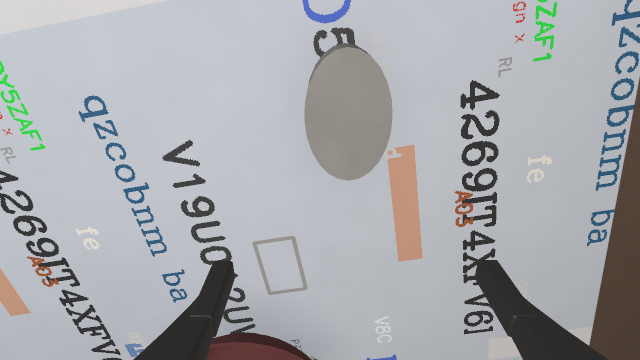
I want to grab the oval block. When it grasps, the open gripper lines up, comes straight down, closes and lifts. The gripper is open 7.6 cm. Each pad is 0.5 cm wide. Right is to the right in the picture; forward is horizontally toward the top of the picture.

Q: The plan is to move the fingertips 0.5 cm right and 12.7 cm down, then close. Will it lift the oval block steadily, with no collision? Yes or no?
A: Yes
